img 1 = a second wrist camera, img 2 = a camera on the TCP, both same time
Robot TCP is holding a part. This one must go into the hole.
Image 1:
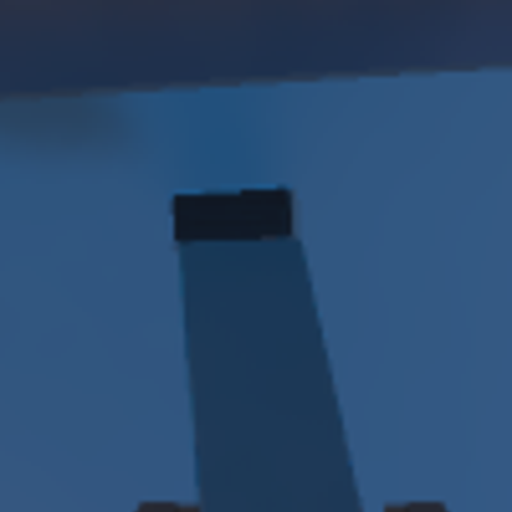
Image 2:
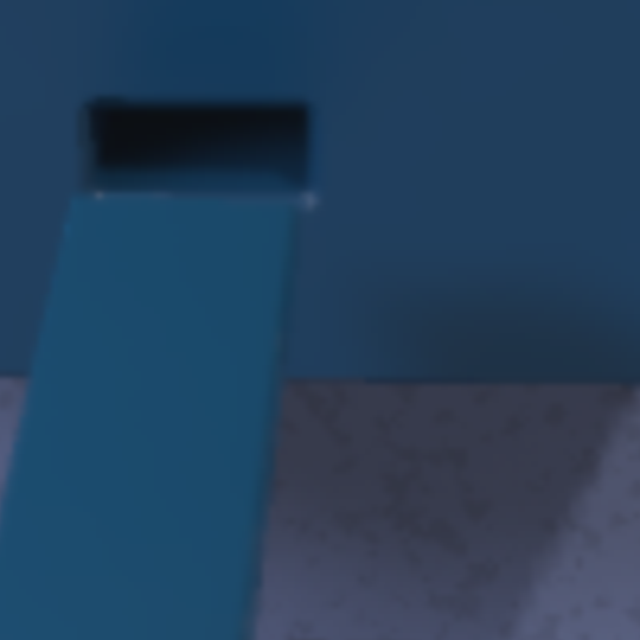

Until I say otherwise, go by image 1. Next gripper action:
Twist the part 2° anticlockwise, as seen from its tail end. Then slide it straight in.
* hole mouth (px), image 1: [233, 218]
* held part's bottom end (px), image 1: [241, 265]
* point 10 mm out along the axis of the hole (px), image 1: [239, 255]
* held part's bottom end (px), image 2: [183, 243]
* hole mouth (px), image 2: [199, 153]
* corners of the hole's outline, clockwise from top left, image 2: [88, 108], [309, 109], [310, 199], [91, 197]
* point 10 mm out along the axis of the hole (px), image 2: [186, 225]
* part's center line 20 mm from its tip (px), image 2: [156, 398]
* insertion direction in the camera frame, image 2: [0.10, -0.42, 0.90]
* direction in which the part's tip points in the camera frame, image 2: [0.09, -0.40, 0.91]
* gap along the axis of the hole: 12.5 mm
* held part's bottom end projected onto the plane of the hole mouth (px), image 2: [199, 153]
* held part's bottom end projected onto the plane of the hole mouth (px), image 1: [233, 218]
